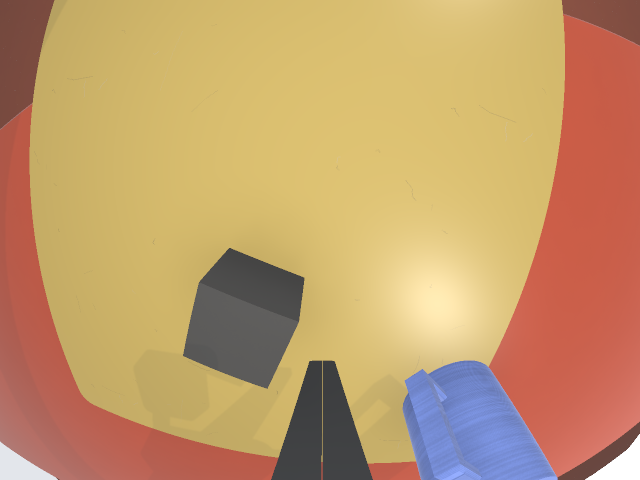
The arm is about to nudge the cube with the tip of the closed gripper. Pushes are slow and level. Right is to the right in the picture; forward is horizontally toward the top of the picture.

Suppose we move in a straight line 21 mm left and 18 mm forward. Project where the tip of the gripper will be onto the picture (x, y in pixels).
(272, 330)

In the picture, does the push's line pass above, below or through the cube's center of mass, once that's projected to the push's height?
Above it

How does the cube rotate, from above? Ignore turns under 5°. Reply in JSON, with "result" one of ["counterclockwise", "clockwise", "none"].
{"result": "counterclockwise"}

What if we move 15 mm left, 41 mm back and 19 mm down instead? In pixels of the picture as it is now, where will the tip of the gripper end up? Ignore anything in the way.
(296, 394)

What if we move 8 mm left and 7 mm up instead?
(302, 373)

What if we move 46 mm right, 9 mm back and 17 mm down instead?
(410, 352)

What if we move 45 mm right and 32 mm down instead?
(403, 322)
